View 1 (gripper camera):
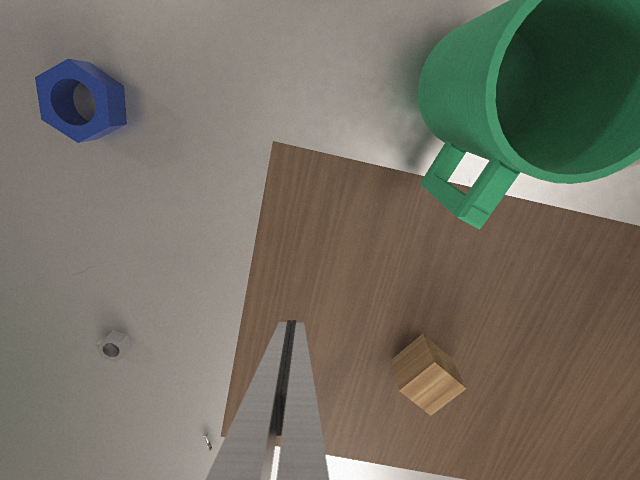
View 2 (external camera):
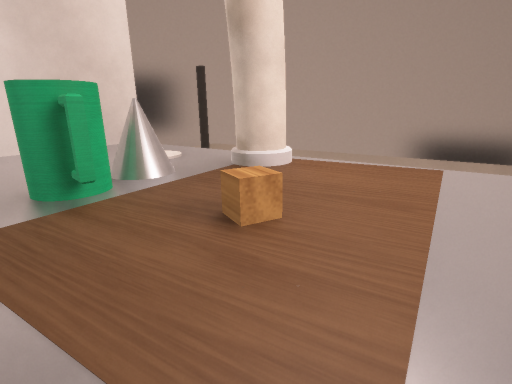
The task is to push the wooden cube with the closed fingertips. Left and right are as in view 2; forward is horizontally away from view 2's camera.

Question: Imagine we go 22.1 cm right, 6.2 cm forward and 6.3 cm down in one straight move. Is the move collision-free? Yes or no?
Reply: Yes
